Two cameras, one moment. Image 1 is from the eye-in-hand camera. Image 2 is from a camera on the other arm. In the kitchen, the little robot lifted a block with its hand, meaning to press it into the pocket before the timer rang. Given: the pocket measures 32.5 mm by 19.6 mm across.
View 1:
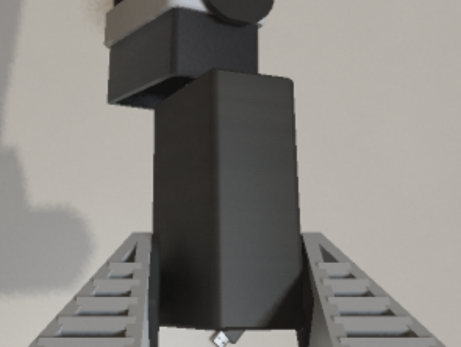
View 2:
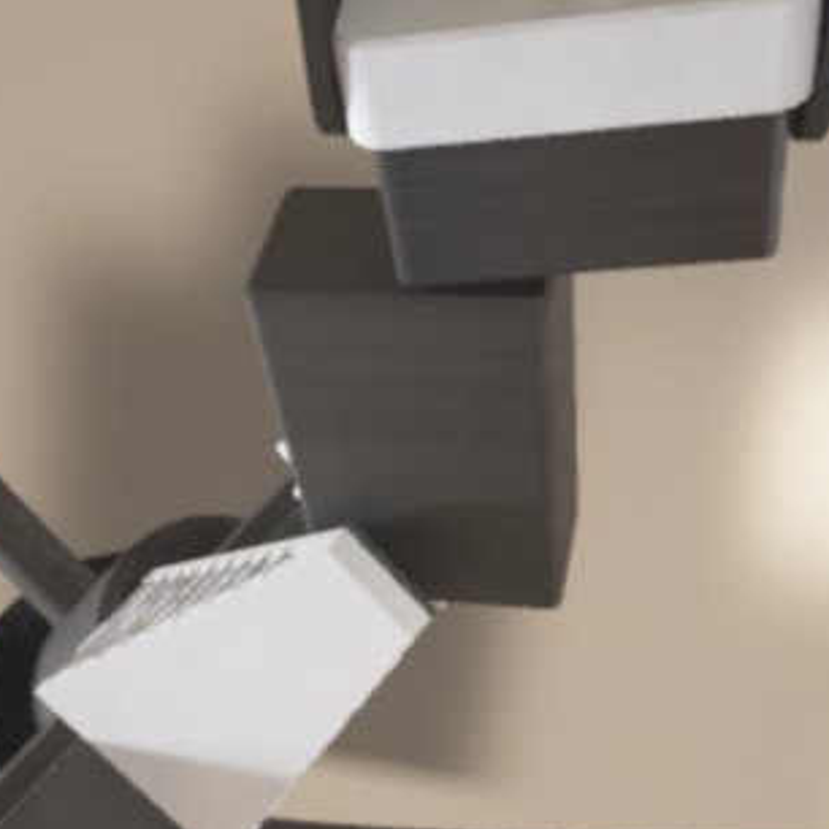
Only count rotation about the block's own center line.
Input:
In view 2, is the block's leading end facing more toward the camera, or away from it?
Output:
Toward

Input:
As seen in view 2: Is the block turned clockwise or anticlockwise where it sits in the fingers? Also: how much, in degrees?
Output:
Anticlockwise, 24°

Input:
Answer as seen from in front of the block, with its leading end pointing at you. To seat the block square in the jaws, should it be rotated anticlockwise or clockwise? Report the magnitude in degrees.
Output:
Clockwise, 24°
